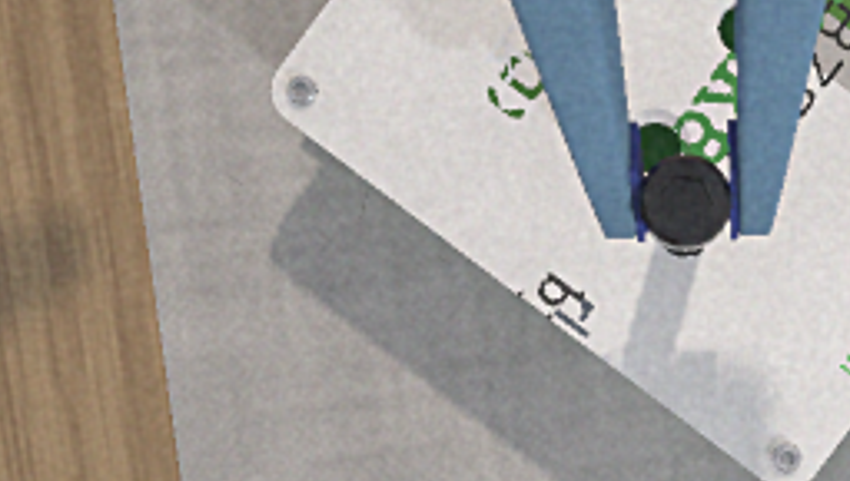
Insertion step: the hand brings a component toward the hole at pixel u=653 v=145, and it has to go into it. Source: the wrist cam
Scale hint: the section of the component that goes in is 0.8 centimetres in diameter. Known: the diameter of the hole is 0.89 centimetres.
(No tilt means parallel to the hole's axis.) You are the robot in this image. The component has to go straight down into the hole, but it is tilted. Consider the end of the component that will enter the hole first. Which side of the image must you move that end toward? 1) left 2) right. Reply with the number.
2

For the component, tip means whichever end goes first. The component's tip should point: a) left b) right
b

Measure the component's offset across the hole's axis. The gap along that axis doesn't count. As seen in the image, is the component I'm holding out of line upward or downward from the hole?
downward

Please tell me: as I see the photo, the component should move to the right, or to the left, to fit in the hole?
To the left

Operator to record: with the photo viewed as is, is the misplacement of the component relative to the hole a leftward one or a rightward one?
Rightward

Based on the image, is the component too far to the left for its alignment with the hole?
No
